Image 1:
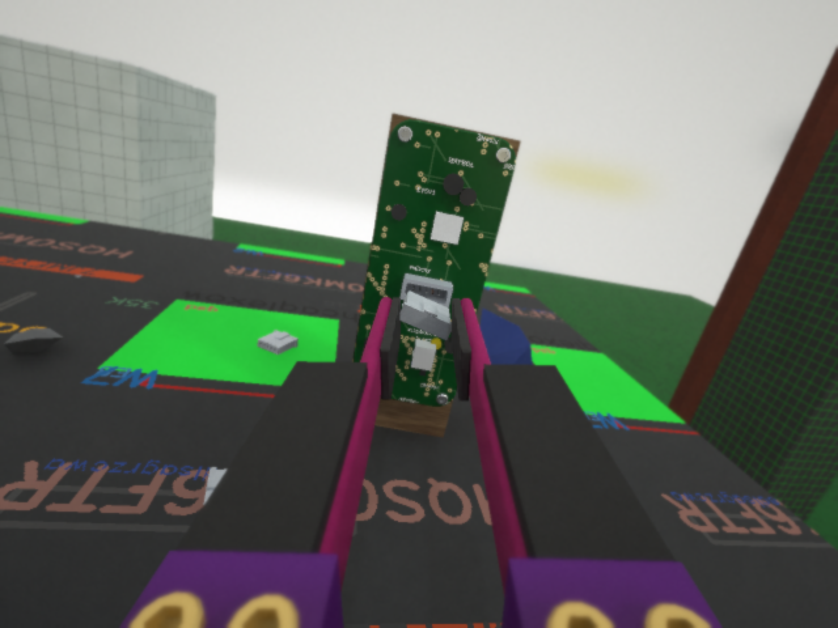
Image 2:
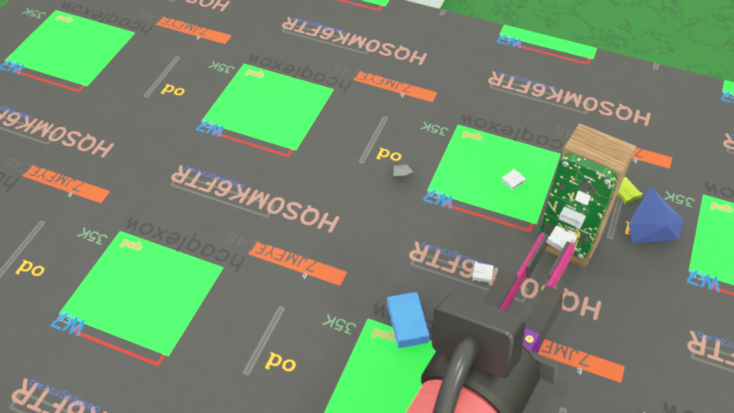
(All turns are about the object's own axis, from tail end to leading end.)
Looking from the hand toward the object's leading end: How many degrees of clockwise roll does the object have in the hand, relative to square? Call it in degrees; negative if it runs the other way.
24

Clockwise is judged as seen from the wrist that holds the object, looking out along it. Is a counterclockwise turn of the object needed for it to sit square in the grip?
Yes

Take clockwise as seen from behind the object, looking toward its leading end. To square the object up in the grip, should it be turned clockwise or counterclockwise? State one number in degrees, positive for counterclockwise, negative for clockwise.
24

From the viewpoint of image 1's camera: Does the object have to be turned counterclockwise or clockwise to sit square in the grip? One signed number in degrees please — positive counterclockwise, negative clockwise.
24
